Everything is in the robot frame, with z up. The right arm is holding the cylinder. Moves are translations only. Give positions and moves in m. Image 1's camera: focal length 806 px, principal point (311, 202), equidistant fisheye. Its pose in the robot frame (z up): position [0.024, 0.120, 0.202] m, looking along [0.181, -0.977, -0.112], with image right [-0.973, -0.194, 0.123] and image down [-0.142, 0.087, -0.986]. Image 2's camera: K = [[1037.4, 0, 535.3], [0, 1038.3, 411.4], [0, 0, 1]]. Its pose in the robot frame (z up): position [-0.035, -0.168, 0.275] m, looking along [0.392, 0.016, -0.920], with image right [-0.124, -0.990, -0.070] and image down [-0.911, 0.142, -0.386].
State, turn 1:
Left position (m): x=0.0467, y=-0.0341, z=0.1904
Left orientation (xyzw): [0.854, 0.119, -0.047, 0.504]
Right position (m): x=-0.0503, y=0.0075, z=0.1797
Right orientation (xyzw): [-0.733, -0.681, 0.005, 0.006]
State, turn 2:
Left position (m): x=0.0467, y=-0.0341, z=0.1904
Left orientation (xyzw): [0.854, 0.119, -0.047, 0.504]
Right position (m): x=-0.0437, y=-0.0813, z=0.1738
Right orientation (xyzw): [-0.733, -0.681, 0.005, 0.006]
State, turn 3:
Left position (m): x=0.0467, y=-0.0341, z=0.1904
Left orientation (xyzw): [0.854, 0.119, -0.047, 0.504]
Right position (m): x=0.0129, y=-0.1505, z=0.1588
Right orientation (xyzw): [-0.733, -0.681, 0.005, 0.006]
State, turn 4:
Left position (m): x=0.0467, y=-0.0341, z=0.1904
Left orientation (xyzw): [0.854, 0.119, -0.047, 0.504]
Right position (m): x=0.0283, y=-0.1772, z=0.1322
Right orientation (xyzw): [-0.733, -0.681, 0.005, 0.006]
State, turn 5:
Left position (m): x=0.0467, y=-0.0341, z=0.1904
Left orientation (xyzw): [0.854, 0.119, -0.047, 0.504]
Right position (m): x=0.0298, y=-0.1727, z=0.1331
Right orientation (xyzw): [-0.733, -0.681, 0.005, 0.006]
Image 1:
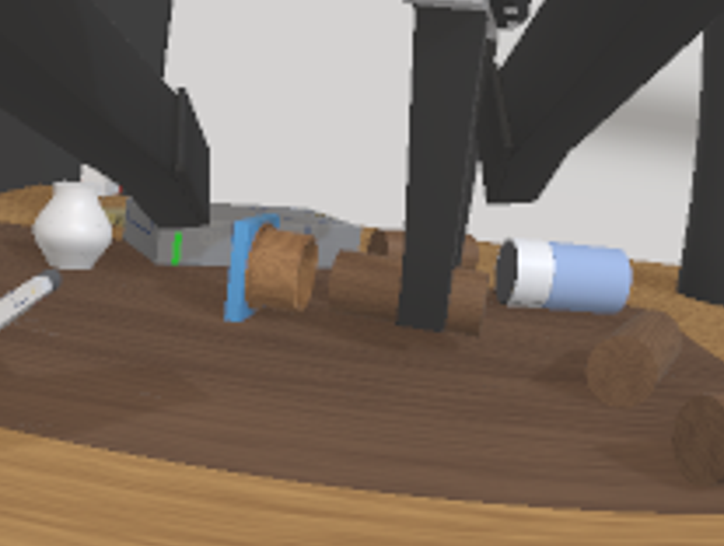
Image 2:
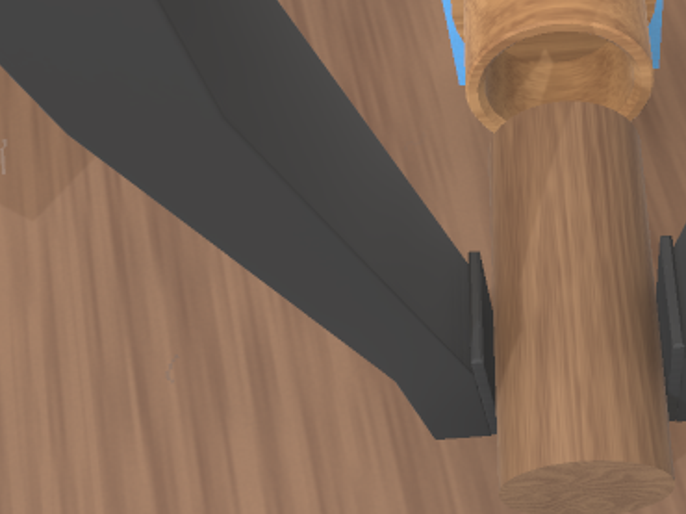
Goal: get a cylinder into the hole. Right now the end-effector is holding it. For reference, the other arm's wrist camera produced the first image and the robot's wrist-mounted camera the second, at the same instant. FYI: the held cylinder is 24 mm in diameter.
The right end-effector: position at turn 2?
x=-0.0437, y=-0.0813, z=0.1738
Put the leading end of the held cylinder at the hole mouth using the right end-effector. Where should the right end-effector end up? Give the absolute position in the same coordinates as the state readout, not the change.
x=0.0416, y=-0.1736, z=0.1332
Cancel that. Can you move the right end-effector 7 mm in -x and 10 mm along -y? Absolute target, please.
x=0.0228, y=-0.1827, z=0.1331
